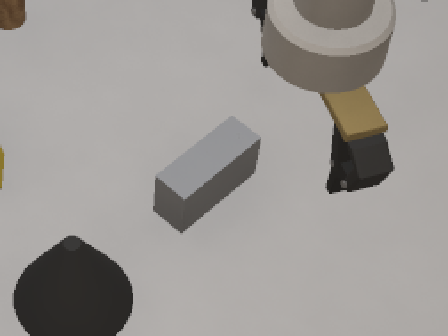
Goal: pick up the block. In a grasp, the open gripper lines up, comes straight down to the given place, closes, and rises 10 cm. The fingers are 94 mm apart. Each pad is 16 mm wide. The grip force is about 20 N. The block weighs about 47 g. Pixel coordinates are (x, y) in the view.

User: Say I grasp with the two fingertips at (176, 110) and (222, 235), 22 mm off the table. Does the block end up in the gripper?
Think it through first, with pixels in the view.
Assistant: Way in: clear.
The fingers overlap it by 12 mm from their tips.
Width at the pads: 32 mm
Once gripped, the pads press on it head-on.
Weight: about 47 g
Center of mass: (206, 174), 6 mm horizontally from the middle of where it's gripped
The pads can hold that.
Answer: Yes
